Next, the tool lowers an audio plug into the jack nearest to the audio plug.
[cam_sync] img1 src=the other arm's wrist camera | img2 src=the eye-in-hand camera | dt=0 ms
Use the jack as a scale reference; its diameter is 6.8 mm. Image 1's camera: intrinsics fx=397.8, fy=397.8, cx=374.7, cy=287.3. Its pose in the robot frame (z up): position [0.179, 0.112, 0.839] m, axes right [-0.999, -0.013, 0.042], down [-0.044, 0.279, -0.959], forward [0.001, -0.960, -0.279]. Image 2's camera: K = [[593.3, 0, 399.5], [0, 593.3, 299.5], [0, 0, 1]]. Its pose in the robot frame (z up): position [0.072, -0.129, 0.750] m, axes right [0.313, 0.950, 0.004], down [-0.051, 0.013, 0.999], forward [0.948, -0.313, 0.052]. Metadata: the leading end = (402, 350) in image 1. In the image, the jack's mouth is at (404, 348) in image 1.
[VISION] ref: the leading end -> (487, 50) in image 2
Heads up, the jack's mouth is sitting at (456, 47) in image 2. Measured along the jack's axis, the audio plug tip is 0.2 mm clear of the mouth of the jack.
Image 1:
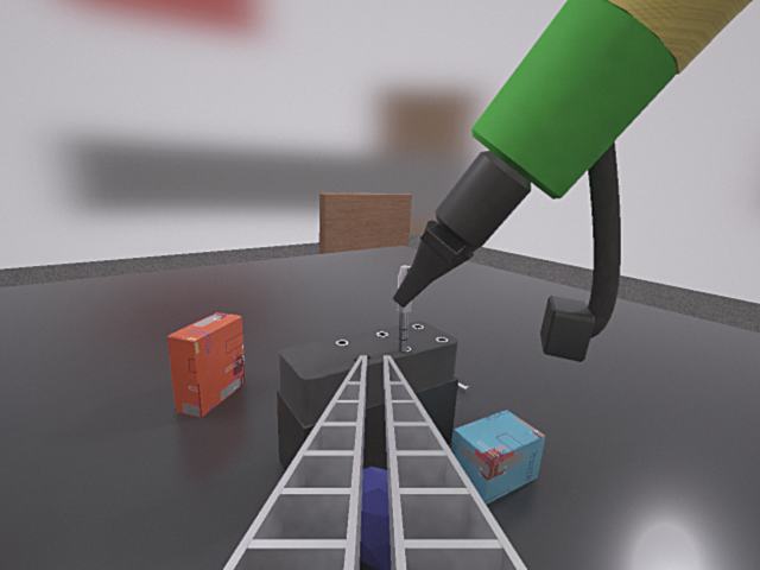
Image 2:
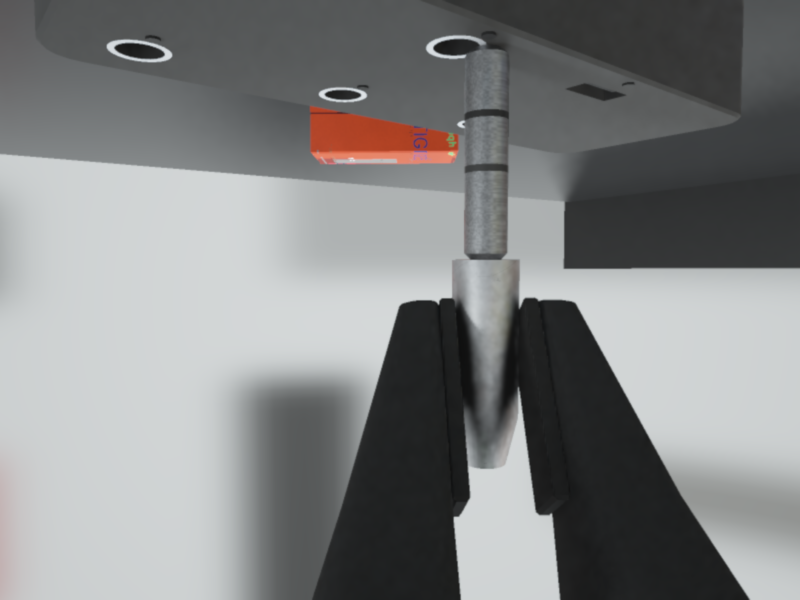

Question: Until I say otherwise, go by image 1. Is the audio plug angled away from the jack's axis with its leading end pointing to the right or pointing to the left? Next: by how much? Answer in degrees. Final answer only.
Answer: 1.5° right

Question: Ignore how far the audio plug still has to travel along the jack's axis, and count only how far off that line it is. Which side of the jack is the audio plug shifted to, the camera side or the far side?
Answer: The camera side, 4.2 mm.

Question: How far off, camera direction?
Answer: 4.2 mm too close to the camera.
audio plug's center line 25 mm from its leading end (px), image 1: (403, 317)
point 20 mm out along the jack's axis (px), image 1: (406, 322)
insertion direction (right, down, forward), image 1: [-0.04, 0.96, 0.28]
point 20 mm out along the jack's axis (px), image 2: (456, 188)
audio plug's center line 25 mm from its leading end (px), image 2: (485, 225)
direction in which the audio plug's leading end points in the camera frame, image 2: [0.00, -1.00, -0.08]
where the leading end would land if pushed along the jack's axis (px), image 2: (487, 48)
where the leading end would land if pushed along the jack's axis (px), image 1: (402, 351)
